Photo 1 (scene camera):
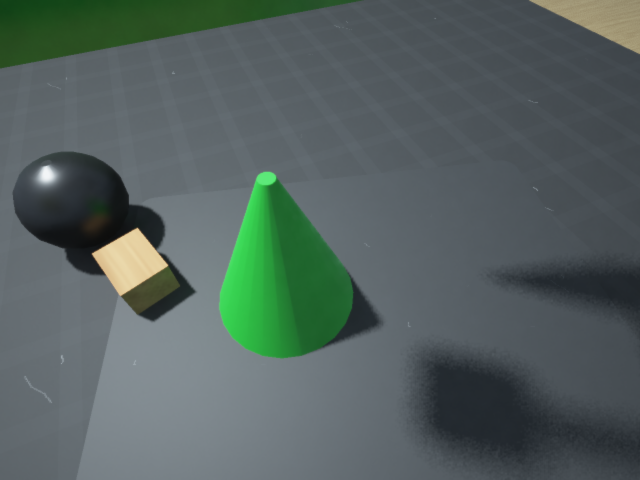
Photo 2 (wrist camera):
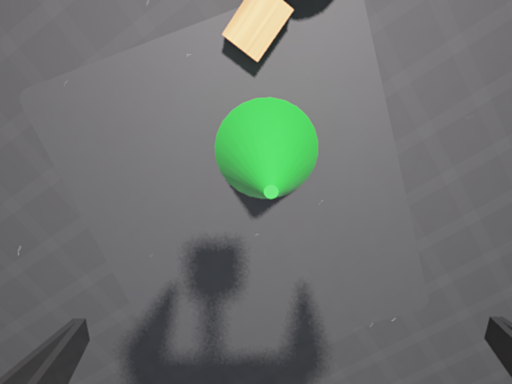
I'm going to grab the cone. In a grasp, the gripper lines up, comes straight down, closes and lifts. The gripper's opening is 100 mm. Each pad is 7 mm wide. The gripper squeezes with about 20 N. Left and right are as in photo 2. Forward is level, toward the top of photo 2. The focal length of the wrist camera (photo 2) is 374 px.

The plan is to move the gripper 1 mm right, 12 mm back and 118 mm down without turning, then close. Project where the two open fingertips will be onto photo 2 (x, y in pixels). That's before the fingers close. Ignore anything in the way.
(182, 201) and (361, 200)

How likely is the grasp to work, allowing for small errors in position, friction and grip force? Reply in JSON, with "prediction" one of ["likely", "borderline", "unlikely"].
{"prediction": "unlikely"}

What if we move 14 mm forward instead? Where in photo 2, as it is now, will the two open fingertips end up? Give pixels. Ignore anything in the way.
(79, 282) and (499, 281)

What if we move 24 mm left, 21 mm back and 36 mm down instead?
(72, 306) and (351, 305)

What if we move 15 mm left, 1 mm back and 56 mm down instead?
(109, 232) and (363, 231)

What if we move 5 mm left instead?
(67, 329) and (466, 327)

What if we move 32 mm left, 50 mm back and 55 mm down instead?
(83, 334) and (314, 333)

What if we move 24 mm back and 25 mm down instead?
(129, 335) and (429, 334)
